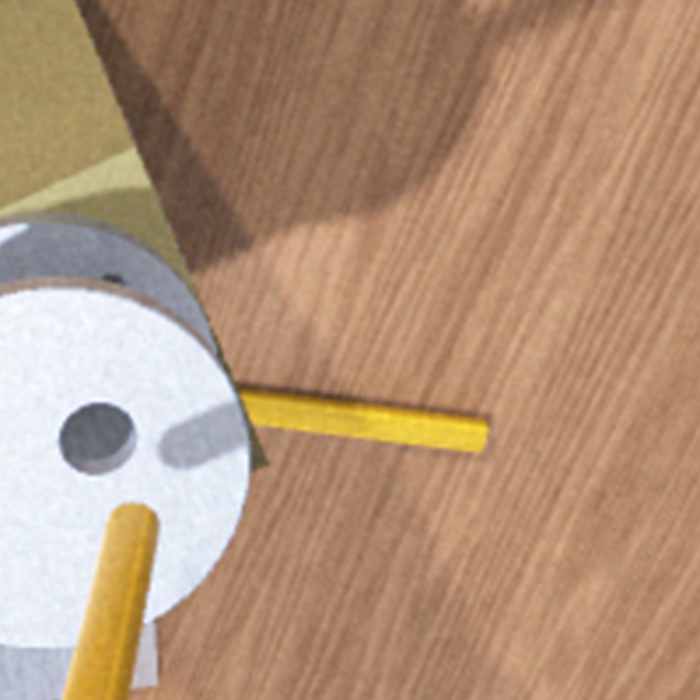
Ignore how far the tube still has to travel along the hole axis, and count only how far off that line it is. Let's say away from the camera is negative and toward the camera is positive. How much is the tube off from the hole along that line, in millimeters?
-4.0 mm
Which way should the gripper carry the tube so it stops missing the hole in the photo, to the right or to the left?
It should carry it to the left.
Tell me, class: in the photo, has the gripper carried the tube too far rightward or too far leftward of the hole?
It has carried it too far rightward.
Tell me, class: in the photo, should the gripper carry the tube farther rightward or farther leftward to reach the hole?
It should carry it farther leftward.
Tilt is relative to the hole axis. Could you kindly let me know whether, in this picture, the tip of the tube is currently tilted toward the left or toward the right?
The tip is tilted toward the right.
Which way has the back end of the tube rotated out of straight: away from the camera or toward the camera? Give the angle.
Toward the camera, 4°
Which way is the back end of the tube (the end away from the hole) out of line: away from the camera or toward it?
Toward it
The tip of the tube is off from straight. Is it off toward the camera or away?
away
